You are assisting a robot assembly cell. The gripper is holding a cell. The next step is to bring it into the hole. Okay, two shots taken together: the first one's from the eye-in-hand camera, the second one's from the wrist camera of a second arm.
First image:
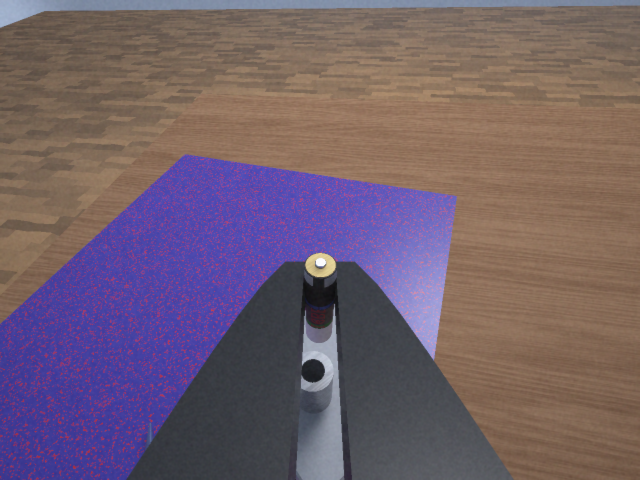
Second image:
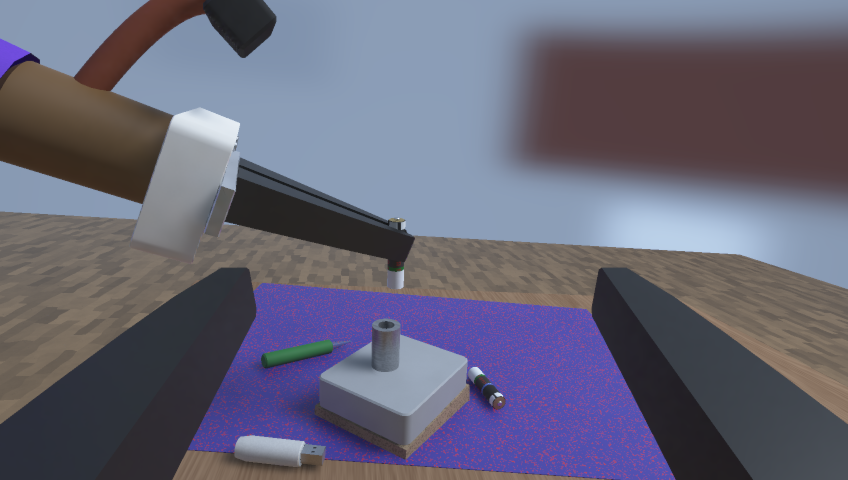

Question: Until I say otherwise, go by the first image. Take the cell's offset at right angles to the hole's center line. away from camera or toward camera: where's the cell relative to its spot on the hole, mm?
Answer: away from camera, 4.5 mm
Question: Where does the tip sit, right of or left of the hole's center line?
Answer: right
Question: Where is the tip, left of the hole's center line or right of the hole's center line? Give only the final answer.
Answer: right
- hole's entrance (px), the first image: (312, 370)
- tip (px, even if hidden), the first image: (318, 331)
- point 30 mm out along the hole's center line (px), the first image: (311, 339)
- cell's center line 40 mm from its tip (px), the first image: (320, 272)
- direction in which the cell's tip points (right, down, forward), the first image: [-0.01, 0.66, 0.75]
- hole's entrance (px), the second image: (386, 324)
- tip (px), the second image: (395, 286)
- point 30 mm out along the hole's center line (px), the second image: (387, 282)
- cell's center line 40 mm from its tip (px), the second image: (396, 226)
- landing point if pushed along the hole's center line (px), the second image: (394, 325)
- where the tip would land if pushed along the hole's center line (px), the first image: (319, 360)
